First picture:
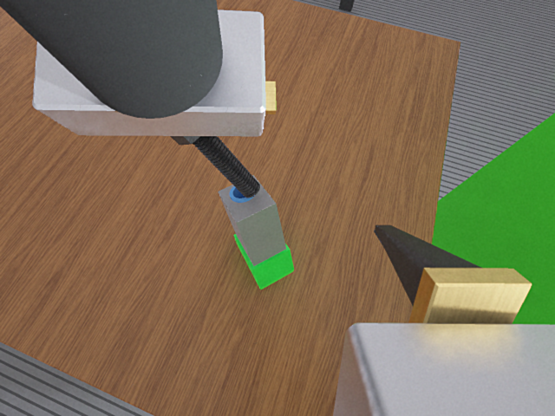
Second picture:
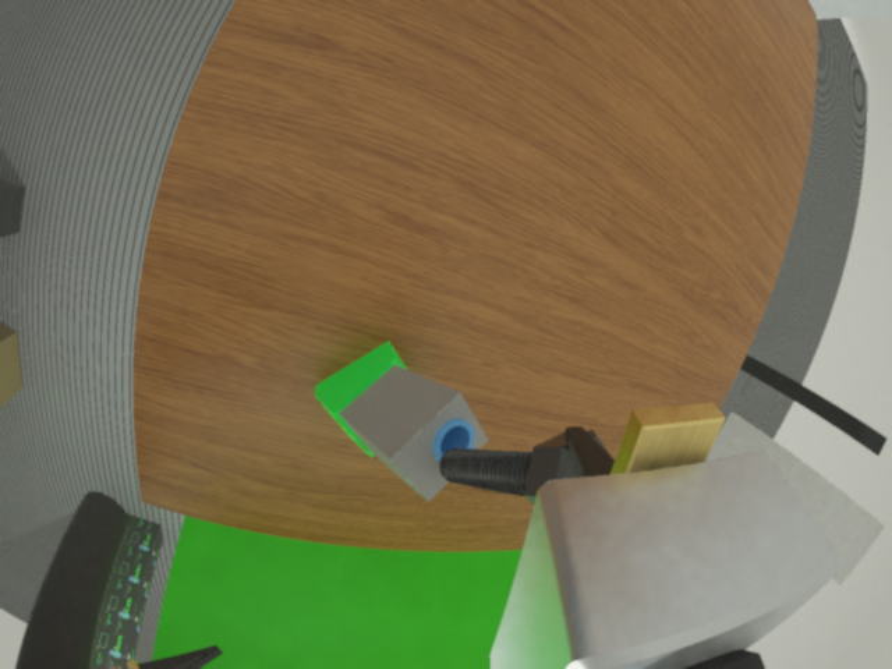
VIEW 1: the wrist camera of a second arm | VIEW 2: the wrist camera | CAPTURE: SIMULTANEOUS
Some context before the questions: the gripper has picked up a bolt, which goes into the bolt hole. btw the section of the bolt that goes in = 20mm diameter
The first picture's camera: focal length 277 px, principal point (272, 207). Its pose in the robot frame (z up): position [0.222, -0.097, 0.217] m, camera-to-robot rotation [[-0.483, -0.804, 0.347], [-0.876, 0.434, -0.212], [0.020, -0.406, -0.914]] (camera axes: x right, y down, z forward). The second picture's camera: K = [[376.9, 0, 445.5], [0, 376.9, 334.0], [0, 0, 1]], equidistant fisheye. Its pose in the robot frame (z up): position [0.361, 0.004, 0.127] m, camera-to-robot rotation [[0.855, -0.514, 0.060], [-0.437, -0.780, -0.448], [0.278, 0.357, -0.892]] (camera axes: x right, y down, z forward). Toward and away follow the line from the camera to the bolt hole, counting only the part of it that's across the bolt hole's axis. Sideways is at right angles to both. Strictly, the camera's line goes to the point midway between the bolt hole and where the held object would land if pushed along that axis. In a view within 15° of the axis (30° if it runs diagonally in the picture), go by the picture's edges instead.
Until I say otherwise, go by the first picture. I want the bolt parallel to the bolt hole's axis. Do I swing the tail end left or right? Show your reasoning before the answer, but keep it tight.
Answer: Tip at (252, 190)
50 mm back along its center line: (219, 155)
If it were straight, that would be at (239, 148)
The difference has a component of 21.2 px left
At about 1.17 px/mm, that's 21.2 / 1.17 = 18.1 mm
Its tail end leans asin(18.1 / 50) = 21° that way, so its tip points right
=> right

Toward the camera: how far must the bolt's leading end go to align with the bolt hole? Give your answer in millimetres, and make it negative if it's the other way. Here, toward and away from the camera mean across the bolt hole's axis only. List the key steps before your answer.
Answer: The first picture: tip at (252, 190), bolt hole at (242, 191)
The second picture: tip at (453, 465), bolt hole at (455, 443)
Let g be the gap along the axis, d the offset away from the first picture's camera, and s the offset to the right in the first picture
s ≈ 9.5 mm
In the first picture it looks -2.4 mm out along the axis: 0.76 g + 0.65 d - 0.01 s = -2.4
In the second picture it looks 11.3 mm across the axis (down is positive): -0.86 d + 0.51 s = 11.3
Solving: g = 3.4 mm, d = -7.5 mm
=> -7.5
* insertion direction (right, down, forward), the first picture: [0.17, 0.68, 0.71]
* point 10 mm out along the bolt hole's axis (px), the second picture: (466, 449)
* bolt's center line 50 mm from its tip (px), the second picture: (510, 472)
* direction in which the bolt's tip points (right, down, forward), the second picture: [-0.49, 0.23, 0.84]
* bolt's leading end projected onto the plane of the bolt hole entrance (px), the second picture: (450, 462)
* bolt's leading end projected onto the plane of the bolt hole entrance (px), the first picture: (253, 193)
